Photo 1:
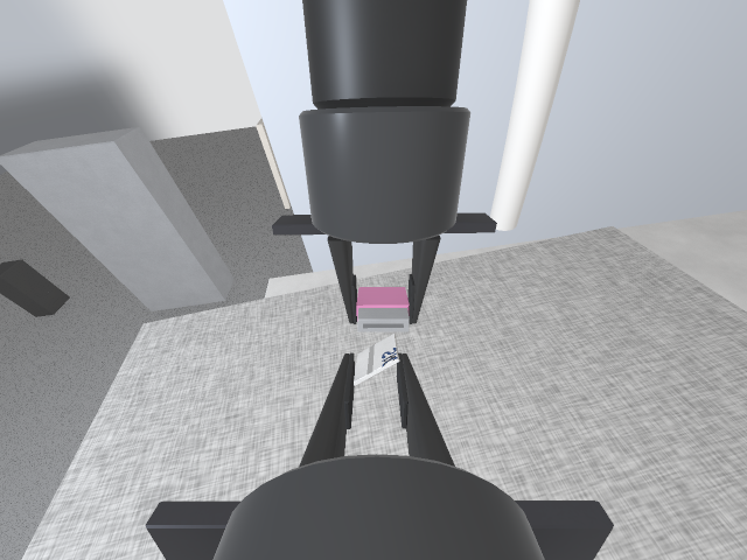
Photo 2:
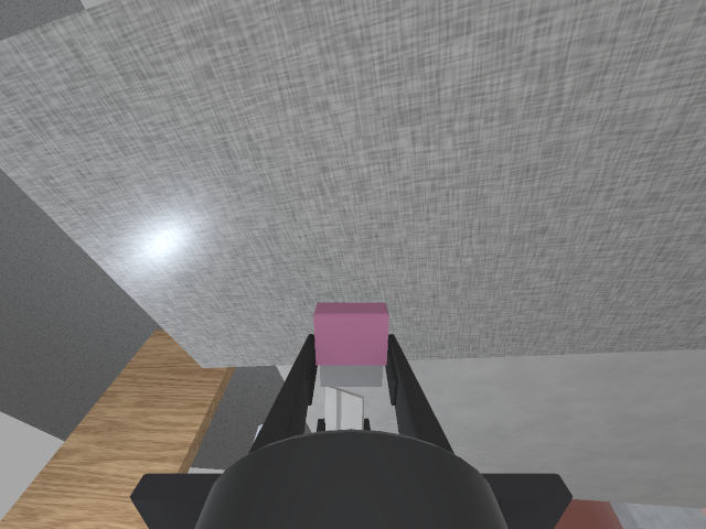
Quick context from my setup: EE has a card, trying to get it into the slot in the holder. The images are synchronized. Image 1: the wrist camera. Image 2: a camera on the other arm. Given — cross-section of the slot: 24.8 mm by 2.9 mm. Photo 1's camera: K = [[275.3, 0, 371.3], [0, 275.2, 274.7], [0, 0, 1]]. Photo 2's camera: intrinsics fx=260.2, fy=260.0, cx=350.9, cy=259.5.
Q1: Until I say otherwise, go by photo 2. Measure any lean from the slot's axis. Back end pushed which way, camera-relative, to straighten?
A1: Away from the camera.
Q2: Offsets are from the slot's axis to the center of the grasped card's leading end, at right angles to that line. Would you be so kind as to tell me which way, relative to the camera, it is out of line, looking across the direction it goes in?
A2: Away from the camera
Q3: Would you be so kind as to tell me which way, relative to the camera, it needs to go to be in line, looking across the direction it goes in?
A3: Toward the camera
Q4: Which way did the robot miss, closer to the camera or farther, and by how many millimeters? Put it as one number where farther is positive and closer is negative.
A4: +5.1 mm
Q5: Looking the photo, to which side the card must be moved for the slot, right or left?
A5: Right
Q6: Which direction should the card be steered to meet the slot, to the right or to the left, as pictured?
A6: It should be steered to the right.
